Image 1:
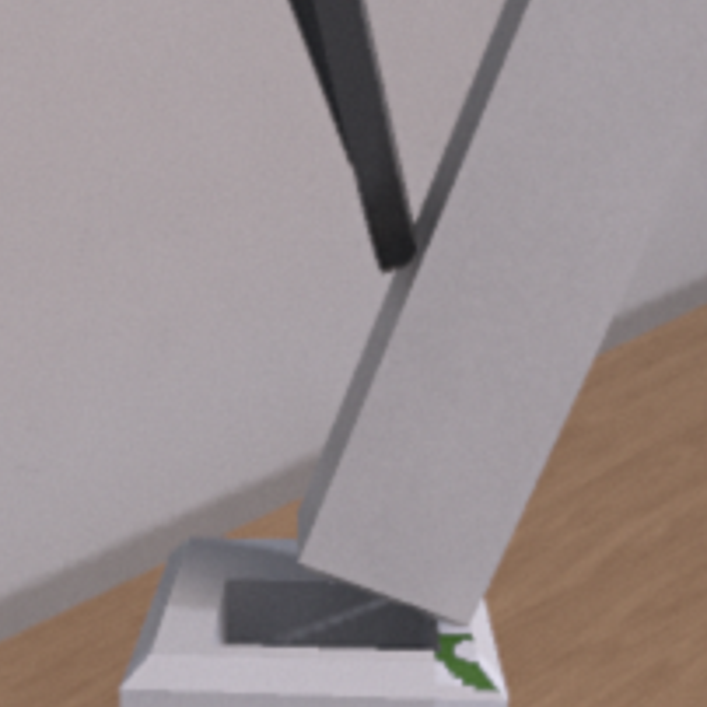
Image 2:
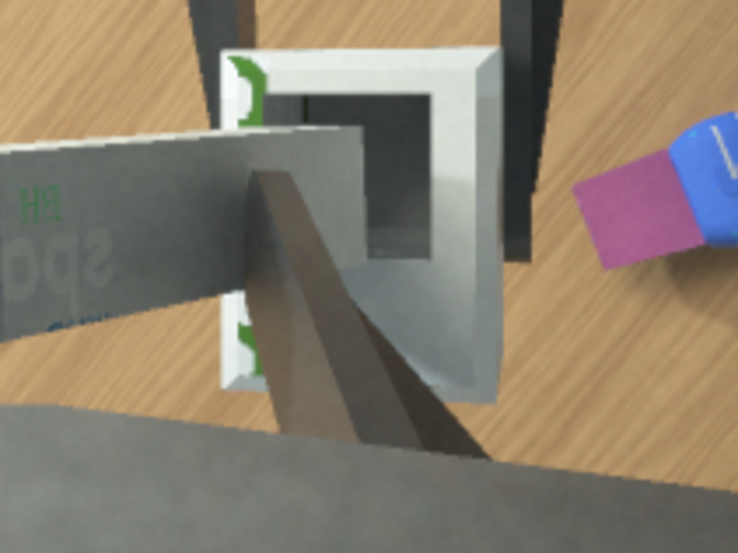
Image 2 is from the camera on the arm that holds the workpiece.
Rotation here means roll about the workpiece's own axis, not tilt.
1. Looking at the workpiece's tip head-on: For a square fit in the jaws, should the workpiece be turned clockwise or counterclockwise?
counterclockwise
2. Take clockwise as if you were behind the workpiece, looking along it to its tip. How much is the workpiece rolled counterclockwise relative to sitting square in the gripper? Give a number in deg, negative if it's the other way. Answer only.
5
